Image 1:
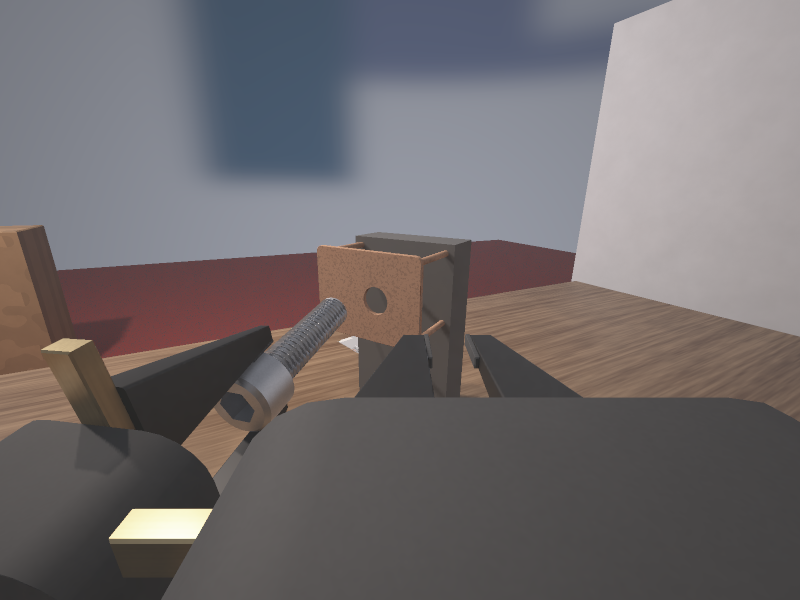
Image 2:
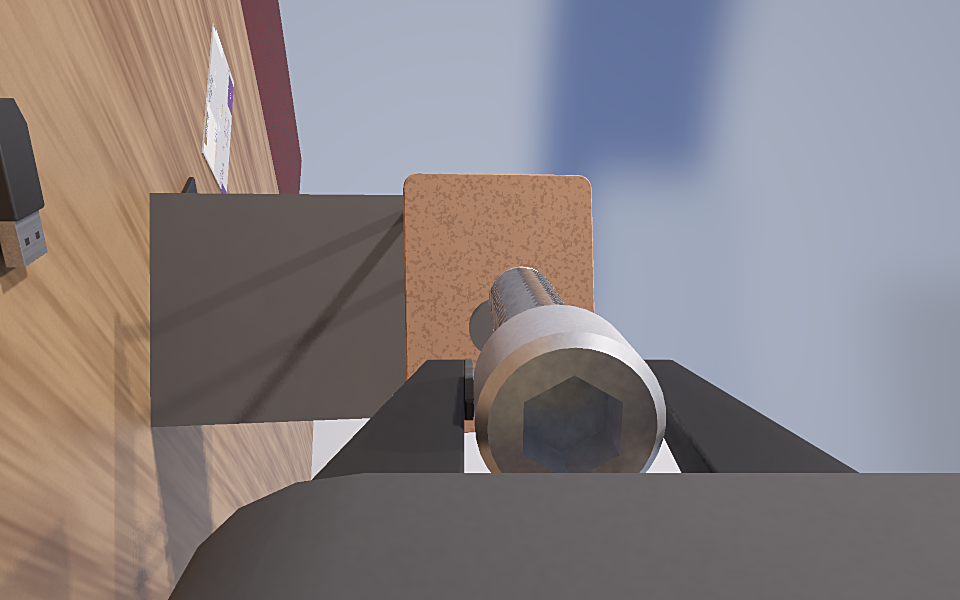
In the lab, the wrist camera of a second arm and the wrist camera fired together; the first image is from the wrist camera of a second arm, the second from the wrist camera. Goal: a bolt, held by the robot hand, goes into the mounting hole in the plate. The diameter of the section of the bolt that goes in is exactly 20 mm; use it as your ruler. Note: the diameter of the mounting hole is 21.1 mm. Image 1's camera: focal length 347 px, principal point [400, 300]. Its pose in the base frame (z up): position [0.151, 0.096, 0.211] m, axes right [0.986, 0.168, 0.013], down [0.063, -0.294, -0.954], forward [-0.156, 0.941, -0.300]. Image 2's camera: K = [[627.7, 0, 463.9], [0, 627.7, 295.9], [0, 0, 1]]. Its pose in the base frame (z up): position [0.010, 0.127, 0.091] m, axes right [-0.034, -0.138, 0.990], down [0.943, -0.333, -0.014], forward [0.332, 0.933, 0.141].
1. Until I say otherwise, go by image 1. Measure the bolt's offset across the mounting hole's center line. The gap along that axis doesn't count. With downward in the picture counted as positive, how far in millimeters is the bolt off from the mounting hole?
-5.2 mm
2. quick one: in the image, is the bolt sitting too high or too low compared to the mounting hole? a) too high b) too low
a
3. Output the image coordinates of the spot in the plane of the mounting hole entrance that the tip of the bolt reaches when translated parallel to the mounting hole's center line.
[364, 298]
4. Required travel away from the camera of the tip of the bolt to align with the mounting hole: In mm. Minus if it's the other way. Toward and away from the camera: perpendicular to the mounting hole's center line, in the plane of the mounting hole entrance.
-8.4
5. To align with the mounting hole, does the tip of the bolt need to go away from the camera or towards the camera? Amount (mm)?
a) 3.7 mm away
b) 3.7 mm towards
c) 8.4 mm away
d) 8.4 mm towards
d
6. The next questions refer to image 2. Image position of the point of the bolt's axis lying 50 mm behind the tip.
[539, 346]
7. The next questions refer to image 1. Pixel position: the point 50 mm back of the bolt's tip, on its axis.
[293, 351]
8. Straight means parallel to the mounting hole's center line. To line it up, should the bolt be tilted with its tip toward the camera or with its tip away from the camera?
Tilt it 9° with its tip toward the camera.
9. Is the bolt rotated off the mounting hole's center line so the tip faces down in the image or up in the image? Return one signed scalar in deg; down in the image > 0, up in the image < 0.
-14
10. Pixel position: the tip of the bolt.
[334, 310]
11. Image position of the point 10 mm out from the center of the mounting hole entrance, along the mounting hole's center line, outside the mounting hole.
[367, 304]
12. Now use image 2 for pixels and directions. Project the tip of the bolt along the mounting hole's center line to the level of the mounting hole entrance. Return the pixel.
[499, 299]
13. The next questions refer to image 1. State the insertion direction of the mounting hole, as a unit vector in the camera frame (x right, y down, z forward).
[0.51, -0.25, 0.82]
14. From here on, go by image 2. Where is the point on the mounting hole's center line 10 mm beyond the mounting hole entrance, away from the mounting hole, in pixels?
[503, 328]
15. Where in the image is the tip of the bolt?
[520, 297]
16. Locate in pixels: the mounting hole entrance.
[498, 327]
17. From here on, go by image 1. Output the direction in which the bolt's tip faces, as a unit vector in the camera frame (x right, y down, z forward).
[0.28, -0.42, 0.87]
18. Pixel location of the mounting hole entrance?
[375, 301]
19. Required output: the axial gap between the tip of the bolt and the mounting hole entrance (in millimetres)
33.5 mm
